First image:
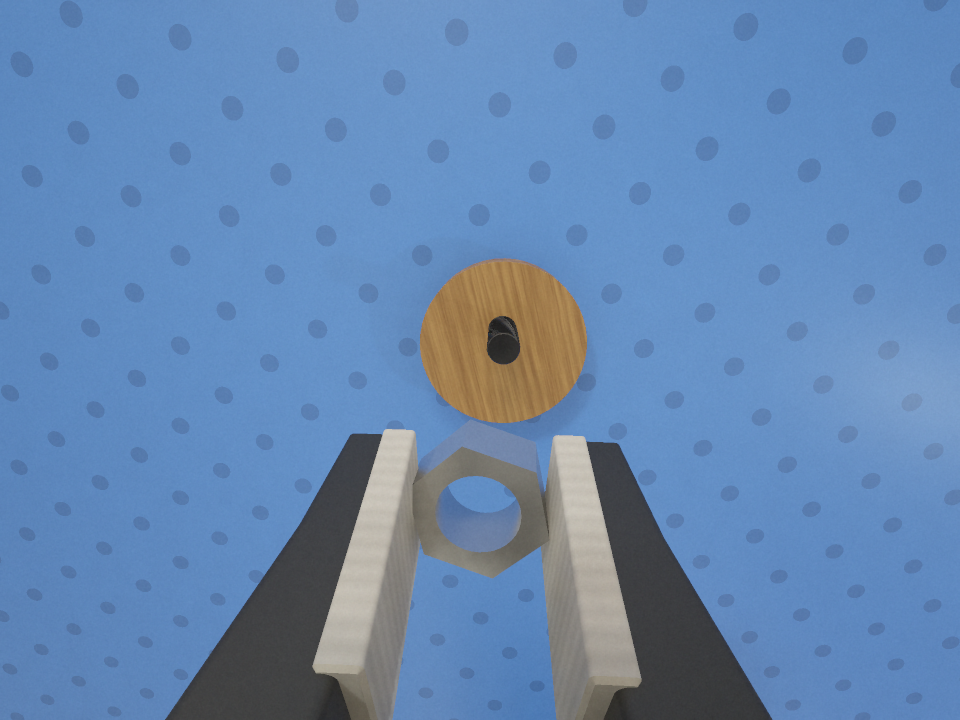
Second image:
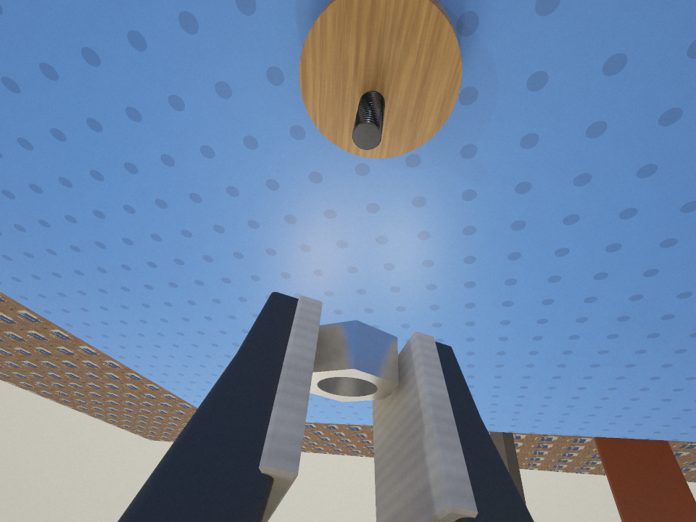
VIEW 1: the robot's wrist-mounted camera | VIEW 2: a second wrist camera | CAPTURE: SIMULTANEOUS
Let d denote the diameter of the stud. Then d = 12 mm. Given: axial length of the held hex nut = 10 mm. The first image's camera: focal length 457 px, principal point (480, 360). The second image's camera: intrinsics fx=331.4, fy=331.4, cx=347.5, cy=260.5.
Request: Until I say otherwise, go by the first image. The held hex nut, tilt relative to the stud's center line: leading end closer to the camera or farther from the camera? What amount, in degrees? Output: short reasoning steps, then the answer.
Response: If it were straight, the held hex nut would be seen about 32° from end-on
It's seen about 30° from end-on
Its tail end leans 32 - 30 = 2° closer to the camera, so its leading end points farther from the camera
So: Farther, 2°
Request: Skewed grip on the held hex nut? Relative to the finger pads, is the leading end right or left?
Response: Right
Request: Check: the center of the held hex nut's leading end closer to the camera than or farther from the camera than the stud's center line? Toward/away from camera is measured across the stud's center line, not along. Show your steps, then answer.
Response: The first image: leading end at (484, 479), stud at (503, 349)
The second image: leading end at (350, 341), stud at (366, 137)
Let g be the gap along the axis, d the offset away from the first image's camera, and s the offset to the right in the first image
s ≈ -4.4 mm
In the first image it looks 21.7 mm out along the axis: 0.27 g + 0.96 d + 0.05 s = 21.7
In the second image it looks 43.7 mm out along the axis: 0.48 g - 0.86 d - 0.17 s = 43.7
Solving: g = 86.7 mm, d = -1.6 mm
So: Closer
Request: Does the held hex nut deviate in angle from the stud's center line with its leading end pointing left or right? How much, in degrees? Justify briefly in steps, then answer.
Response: Leading end at (484, 479)
10 mm back along its center line: (478, 514)
If it were straight, that would be at (482, 516)
The difference has a component of 4.3 px left
At about 6.8 px/mm, that's 4.3 / 6.8 = 0.6 mm
Its tail end leans asin(0.6 / 10) = 3° that way, so its leading end points right
So: Right, 3°
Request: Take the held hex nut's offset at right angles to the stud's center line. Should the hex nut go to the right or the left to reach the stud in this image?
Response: The right
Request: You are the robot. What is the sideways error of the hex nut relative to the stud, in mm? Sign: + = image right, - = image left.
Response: -4.4 mm
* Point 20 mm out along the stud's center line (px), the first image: (504, 366)
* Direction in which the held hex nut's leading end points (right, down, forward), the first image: [0.10, -0.26, 0.96]
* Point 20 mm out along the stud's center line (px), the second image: (361, 165)
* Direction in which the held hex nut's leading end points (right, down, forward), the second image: [0.07, -0.78, 0.62]
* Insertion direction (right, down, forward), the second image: [0.12, -0.75, 0.65]
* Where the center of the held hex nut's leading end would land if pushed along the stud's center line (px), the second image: (375, 144)
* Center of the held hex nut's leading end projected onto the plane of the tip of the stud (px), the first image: (490, 344)
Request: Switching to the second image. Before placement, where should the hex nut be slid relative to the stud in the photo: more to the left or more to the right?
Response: It should be slid more to the left.
